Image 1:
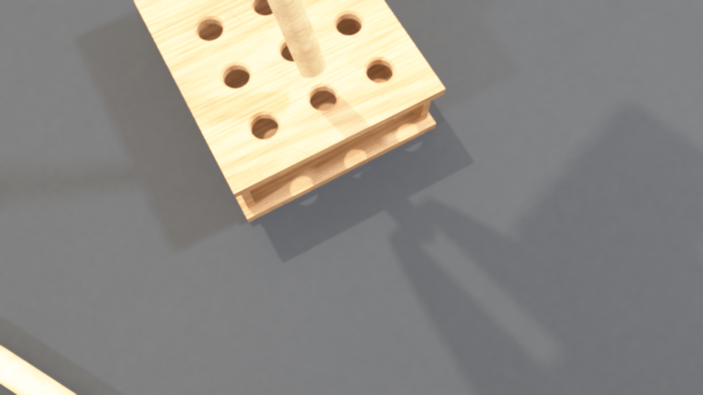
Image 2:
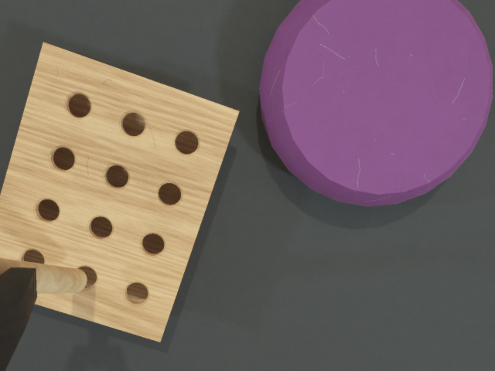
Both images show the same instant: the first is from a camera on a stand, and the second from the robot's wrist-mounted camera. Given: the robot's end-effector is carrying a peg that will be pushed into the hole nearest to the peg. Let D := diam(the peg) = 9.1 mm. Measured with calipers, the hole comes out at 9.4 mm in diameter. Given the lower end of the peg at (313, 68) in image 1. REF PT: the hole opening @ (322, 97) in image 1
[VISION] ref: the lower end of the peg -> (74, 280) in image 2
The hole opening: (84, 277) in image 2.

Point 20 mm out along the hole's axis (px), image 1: (319, 64)
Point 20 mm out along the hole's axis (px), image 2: (68, 296)
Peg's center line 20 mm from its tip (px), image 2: (57, 279)
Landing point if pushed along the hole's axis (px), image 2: (85, 269)
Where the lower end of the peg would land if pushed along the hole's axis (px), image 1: (315, 90)

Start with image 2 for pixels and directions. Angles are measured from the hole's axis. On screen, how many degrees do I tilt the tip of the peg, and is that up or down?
21°, up

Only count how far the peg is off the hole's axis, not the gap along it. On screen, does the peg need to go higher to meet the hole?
No

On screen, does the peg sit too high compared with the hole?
Yes
